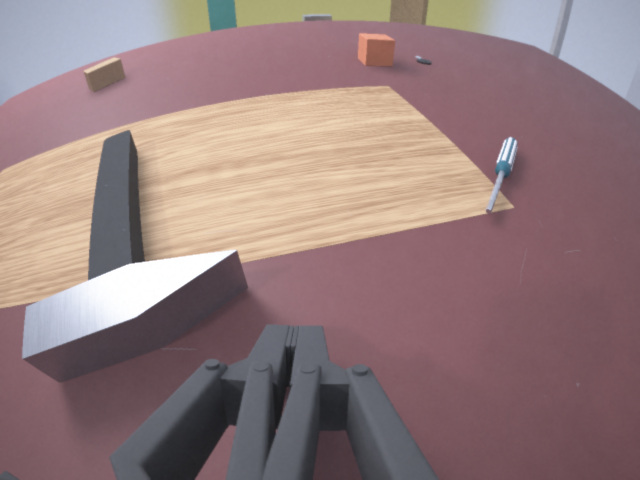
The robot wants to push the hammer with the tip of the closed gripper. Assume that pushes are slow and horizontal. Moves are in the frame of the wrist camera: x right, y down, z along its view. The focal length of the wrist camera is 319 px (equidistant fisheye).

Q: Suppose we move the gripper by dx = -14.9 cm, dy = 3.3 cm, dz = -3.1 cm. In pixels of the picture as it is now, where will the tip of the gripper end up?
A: [10, 388]

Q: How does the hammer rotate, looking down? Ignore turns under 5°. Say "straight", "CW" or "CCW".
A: straight
